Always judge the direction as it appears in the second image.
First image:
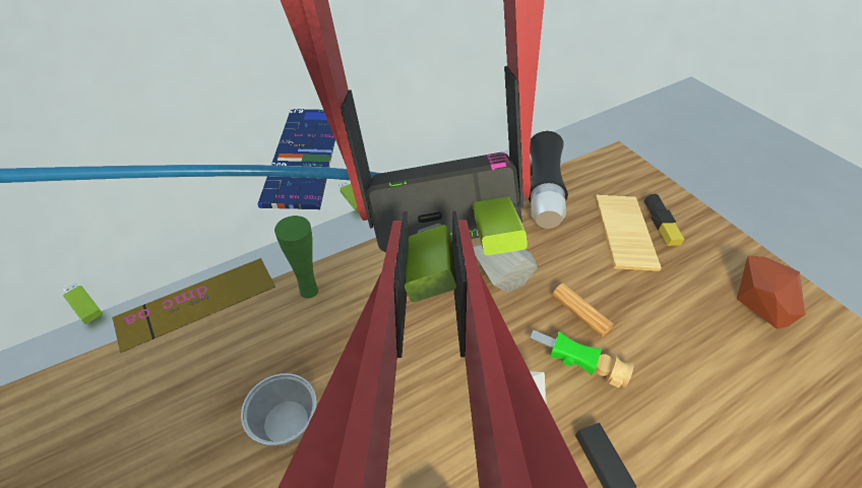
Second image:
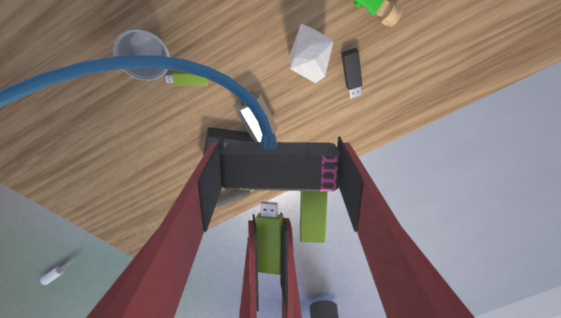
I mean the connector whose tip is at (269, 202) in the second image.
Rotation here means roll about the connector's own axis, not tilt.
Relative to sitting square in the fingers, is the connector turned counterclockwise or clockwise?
Clockwise
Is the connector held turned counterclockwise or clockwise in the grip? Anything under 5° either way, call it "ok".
Clockwise
